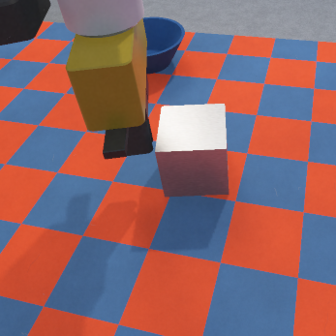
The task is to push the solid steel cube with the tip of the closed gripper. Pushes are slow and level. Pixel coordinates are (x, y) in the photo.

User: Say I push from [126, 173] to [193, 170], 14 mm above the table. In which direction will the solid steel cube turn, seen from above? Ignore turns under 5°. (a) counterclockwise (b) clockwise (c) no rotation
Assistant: a
